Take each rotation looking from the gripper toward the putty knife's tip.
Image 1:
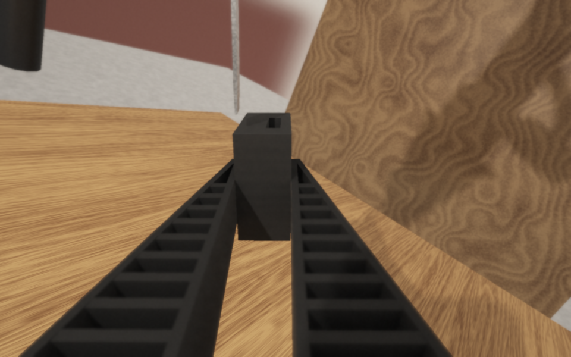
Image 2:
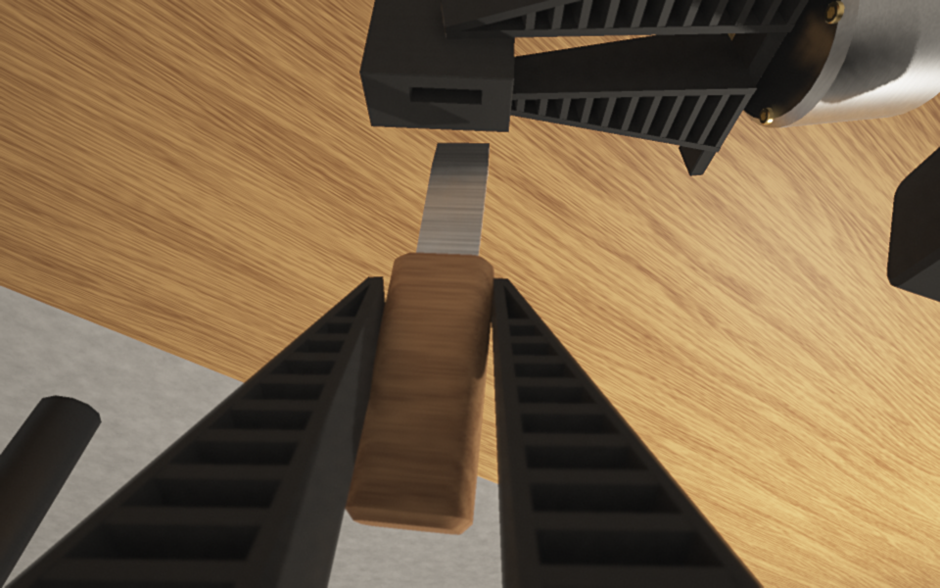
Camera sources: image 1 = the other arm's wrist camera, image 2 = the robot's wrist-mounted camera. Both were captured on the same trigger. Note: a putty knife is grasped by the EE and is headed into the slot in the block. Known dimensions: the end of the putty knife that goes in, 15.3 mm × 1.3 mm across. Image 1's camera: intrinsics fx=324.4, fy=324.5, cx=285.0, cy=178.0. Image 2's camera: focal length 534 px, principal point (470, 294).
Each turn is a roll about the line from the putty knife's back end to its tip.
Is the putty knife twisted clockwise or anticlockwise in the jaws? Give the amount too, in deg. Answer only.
5° anticlockwise
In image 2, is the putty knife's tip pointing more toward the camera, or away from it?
away
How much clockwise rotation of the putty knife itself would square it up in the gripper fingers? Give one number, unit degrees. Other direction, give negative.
+5
